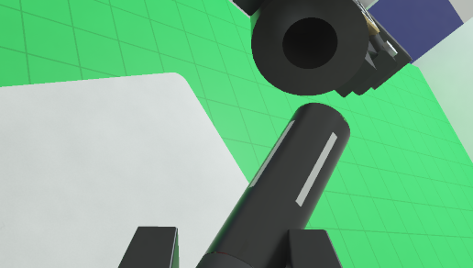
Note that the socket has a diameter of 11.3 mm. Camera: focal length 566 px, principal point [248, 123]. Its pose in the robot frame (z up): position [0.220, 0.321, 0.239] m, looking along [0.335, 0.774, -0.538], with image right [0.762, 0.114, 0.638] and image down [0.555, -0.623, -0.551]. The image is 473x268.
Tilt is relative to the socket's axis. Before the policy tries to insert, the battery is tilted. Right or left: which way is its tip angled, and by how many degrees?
Right, 28 degrees
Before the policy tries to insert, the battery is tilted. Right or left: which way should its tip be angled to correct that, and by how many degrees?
Left, 28 degrees
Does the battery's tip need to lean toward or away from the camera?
It needs to lean away from the camera.
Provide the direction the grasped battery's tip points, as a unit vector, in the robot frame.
[0.22, 0.95, 0.23]
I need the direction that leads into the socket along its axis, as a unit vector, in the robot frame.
[0.00, 0.98, -0.19]
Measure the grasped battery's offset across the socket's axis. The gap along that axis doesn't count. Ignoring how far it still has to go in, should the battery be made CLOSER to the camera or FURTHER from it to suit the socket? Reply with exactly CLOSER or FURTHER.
CLOSER
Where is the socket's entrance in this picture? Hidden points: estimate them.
[310, 43]
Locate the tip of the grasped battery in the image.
[321, 125]
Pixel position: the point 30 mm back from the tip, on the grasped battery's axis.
[248, 256]
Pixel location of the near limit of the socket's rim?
[303, 18]
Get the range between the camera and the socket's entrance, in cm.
11.7 cm
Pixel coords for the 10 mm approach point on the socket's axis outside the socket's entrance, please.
[315, 64]
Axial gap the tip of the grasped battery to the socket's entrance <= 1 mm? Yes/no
No
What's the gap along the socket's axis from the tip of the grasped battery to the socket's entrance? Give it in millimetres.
23.2 mm
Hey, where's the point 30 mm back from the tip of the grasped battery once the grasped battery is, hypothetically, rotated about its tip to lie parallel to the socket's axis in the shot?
[349, 245]
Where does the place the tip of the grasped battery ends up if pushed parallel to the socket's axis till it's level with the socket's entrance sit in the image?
[308, 69]
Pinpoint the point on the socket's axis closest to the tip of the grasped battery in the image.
[324, 97]
